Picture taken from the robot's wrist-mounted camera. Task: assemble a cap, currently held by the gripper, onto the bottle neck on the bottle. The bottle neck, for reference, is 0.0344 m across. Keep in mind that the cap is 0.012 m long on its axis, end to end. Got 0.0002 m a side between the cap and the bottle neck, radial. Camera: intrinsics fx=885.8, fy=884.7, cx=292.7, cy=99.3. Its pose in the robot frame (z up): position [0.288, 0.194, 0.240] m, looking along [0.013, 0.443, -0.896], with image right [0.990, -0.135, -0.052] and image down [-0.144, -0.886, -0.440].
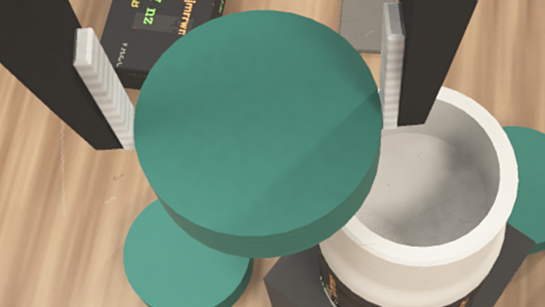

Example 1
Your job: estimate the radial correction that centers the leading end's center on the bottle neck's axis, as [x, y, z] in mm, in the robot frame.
[25.7, -3.0, 0.0]
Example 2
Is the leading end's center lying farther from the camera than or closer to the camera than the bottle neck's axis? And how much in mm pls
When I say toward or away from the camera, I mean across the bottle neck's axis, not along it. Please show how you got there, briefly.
Leading end at (264, 145), bottle neck at (418, 168)
Gap along the axis ≈ 12.5 mm
Pushed straight on, it lands at (269, 174)
Its miss has a component of 5.8 px closer to the camera
Scale that way ≈ 5.34 px/mm
Offset = 5.8 / 5.34 = 1.1 mm
Answer: Closer, 1.1 mm
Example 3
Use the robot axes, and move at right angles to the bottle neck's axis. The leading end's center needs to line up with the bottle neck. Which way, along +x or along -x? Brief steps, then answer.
Move right ≈ 25.9 mm, along [0.99, -0.16, 0.00]
Move farther from the camera ≈ 1.1 mm, along [0.16, 0.99, 0.00]
x: 25.9 × 0.99 + 1.1 × 0.16 = 25.8 mm
Answer: +x
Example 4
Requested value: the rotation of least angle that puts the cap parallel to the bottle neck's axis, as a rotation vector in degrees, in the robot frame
[0, 1, 0]
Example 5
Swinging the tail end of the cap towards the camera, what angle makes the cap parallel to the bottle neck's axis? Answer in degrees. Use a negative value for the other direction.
0
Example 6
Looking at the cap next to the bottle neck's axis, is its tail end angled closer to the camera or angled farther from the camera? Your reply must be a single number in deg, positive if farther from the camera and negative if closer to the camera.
0
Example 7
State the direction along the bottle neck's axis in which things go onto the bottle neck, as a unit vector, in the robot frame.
[0.00, 0.00, -1.00]
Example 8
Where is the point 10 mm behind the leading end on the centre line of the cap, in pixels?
(257, 120)
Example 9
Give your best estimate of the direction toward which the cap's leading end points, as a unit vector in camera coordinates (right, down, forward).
[0.07, 0.44, 0.90]
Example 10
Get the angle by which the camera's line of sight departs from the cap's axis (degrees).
24°
